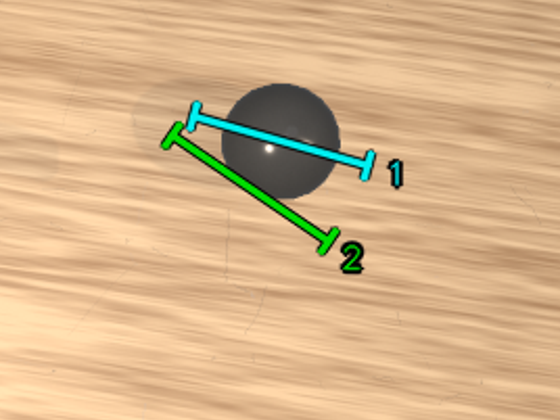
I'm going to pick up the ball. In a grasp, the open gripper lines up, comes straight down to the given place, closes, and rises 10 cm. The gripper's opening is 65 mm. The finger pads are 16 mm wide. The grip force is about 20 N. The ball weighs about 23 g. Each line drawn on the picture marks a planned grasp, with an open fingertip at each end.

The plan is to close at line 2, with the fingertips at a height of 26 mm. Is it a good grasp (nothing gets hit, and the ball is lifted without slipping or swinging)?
No
